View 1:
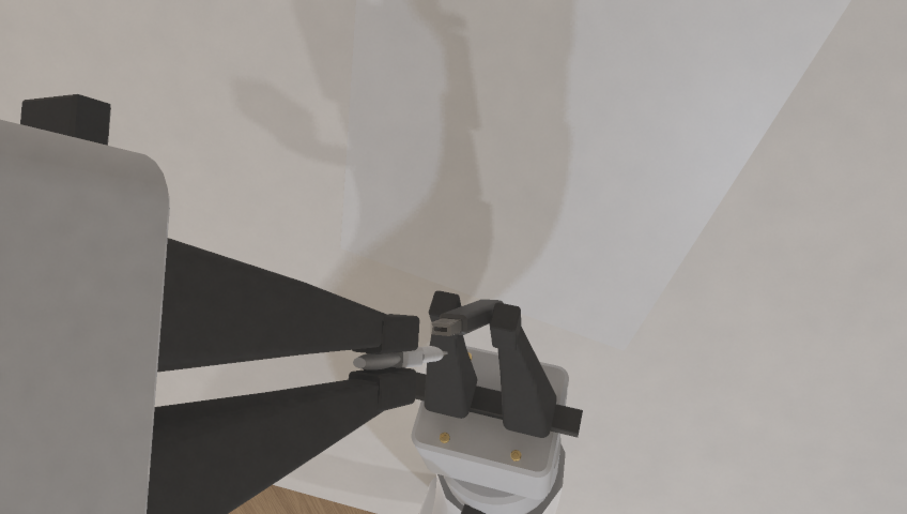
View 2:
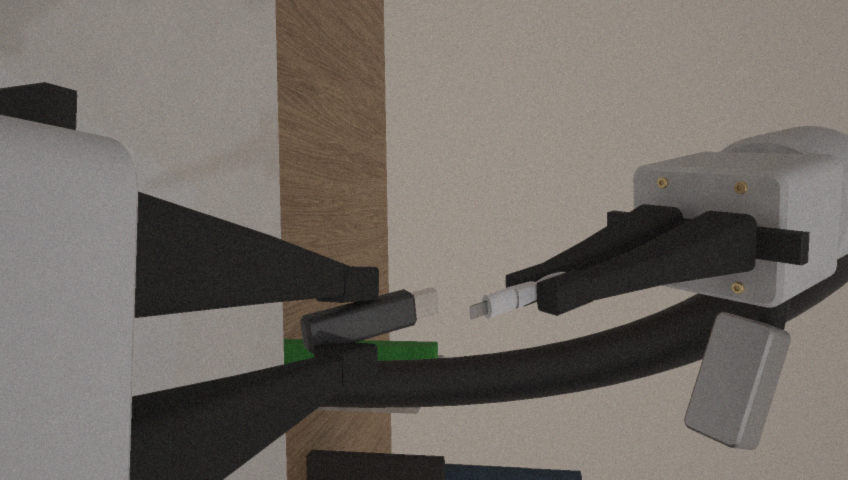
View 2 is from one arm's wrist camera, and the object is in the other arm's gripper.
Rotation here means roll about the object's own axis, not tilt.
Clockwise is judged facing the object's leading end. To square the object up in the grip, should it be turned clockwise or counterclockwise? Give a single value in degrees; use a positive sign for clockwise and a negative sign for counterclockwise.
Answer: 0
